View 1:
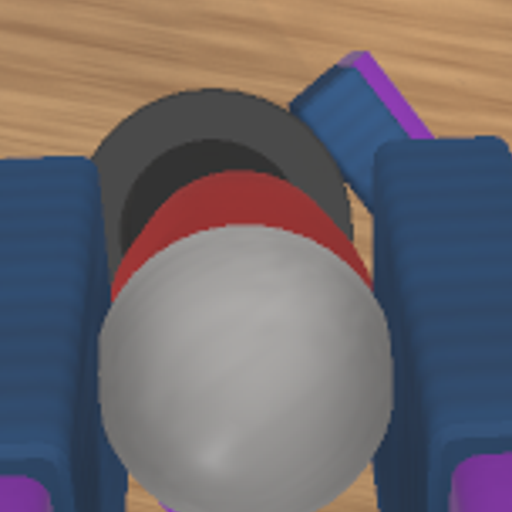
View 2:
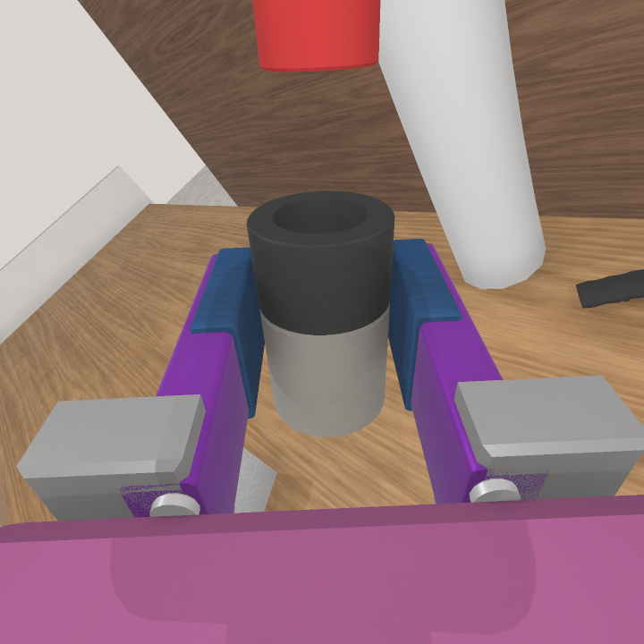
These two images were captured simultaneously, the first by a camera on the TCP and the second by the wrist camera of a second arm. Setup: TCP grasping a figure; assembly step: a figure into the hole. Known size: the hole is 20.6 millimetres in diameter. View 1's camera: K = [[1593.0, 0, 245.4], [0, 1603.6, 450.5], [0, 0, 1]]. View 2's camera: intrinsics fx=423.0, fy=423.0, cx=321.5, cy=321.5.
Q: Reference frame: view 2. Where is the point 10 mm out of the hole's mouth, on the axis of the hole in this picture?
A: (317, 165)

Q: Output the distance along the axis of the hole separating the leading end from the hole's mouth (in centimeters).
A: 2.7

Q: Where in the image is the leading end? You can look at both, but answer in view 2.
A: (319, 66)

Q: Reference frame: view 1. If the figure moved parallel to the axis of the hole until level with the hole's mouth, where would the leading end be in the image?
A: (238, 251)

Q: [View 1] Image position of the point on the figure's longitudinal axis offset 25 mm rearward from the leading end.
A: (241, 312)

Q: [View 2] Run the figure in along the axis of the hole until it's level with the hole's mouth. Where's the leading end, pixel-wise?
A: (325, 219)

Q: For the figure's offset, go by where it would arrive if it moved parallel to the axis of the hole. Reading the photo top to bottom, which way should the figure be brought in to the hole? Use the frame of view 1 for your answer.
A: Toward the top

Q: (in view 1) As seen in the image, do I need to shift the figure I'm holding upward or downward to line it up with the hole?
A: upward

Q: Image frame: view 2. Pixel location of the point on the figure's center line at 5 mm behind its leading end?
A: (317, 30)

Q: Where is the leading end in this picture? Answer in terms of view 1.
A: (239, 279)

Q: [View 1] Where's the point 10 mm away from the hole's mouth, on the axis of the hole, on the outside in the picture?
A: (211, 242)

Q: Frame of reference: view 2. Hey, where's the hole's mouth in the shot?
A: (320, 214)

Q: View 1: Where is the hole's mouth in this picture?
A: (212, 234)

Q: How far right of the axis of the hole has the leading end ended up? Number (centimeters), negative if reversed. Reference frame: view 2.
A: 0.1
